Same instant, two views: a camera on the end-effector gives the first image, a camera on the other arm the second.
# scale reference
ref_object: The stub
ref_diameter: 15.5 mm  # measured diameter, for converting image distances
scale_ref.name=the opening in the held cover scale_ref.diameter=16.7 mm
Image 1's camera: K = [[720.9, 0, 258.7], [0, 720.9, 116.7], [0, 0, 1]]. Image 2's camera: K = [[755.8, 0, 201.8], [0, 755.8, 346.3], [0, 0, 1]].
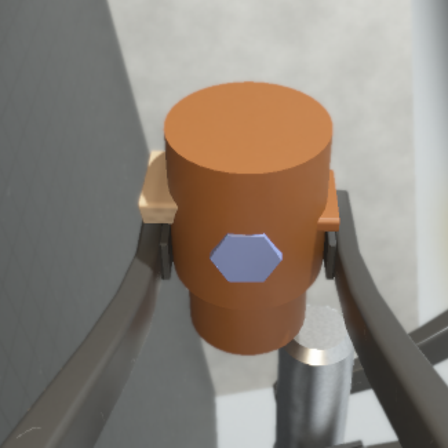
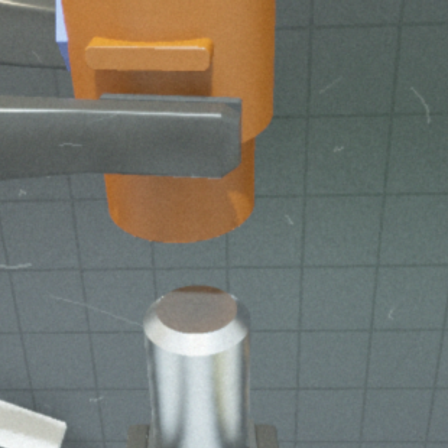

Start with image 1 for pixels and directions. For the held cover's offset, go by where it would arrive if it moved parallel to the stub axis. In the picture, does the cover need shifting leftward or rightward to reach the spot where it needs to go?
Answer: It needs shifting rightward.

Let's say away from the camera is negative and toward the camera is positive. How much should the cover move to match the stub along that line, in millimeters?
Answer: -5 mm

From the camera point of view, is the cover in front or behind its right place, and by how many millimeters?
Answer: In front, 5 mm

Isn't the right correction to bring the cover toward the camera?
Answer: No
